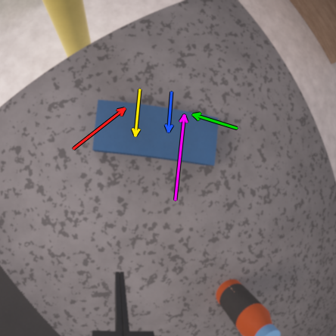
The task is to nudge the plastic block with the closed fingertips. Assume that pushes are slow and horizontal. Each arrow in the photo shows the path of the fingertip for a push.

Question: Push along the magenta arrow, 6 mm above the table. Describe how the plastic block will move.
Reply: It slides, and turns counterclockwise by about 40° (seen from above).
